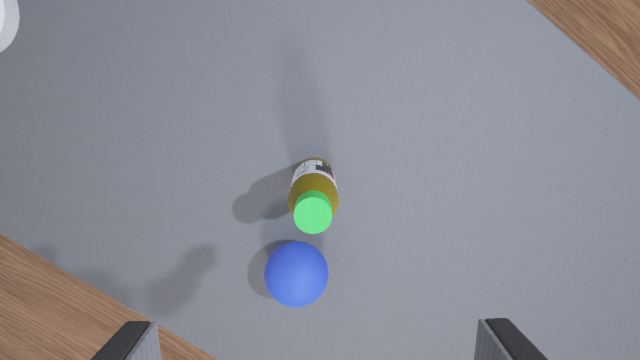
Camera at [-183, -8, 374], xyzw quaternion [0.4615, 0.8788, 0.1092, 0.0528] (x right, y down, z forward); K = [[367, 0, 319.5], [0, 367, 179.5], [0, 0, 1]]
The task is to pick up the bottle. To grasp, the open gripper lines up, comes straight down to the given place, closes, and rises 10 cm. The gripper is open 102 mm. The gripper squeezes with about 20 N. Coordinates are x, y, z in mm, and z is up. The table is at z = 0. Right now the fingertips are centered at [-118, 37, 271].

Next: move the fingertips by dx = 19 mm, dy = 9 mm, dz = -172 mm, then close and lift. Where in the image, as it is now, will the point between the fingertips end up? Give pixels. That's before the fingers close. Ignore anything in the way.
[313, 219]

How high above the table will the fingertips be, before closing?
100 mm

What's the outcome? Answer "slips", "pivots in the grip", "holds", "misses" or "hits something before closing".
holds
